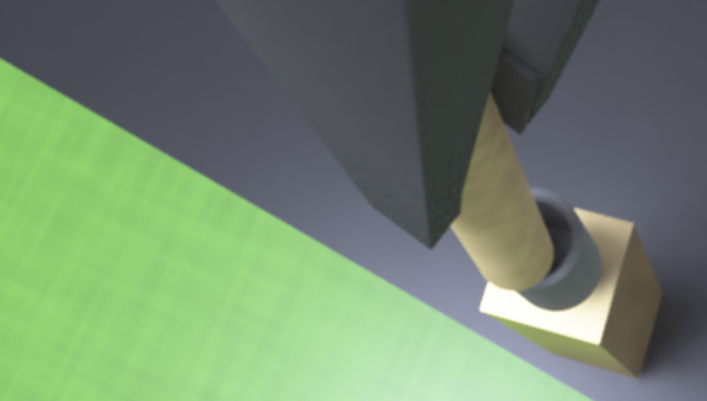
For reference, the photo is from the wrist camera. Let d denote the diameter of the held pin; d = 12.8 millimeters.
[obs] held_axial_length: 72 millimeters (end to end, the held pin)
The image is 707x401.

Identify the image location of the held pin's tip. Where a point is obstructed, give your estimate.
(515, 254)

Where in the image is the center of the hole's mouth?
(531, 238)

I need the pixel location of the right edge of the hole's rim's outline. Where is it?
(570, 236)

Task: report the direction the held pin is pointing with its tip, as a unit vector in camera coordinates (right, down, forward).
[0.14, 0.36, 0.92]

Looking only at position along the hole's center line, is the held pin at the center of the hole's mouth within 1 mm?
Yes

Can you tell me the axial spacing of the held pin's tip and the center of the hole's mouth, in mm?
1

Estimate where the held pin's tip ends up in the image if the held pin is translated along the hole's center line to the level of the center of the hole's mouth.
(516, 256)

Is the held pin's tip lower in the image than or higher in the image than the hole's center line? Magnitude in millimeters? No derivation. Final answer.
3 mm lower

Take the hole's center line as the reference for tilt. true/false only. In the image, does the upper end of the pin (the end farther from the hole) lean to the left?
false

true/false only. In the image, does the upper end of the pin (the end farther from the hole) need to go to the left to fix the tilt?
true

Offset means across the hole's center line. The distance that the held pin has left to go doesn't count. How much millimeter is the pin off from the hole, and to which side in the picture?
2 mm to the left

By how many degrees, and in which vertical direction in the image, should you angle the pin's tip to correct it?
7.0° up

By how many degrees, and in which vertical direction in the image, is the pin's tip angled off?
7.0° down

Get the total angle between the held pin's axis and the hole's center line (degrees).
7.4
